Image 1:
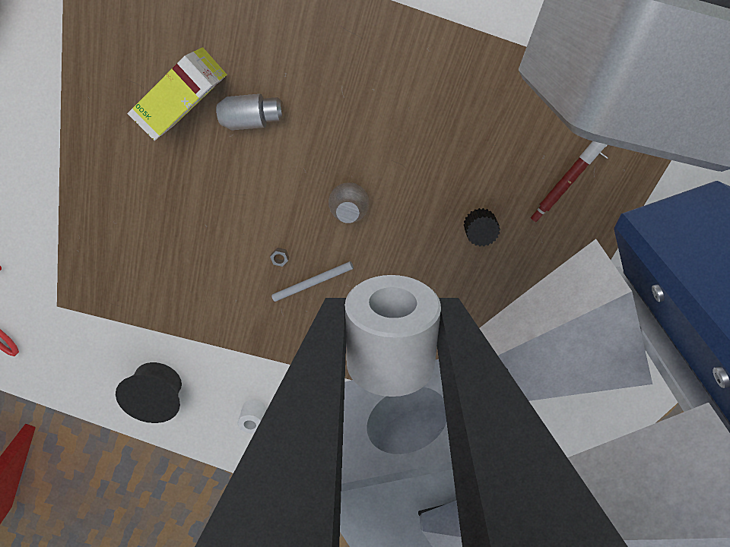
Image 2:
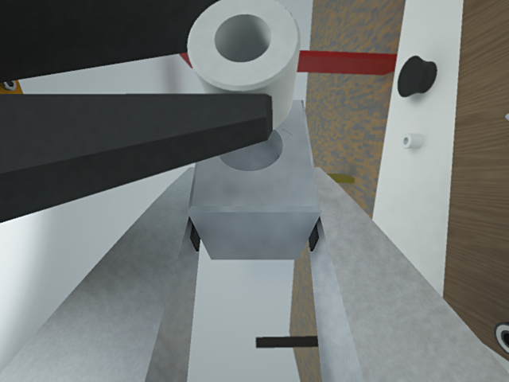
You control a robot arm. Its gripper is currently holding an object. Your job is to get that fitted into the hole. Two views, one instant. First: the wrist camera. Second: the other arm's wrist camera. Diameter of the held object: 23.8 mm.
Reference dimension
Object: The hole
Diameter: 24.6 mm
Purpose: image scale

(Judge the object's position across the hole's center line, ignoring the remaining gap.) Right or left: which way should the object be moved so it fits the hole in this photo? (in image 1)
left
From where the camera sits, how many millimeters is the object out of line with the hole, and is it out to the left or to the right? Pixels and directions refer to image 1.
2 mm, to the right
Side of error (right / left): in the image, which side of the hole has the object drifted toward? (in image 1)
Right
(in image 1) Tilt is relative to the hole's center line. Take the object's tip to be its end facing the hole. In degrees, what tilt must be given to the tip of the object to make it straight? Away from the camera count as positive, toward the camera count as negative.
-9°
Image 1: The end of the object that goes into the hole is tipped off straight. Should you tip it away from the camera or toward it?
toward
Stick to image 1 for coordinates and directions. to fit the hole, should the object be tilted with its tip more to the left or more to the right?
right
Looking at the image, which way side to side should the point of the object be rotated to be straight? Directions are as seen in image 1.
Right
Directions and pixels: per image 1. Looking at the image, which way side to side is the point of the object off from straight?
Left
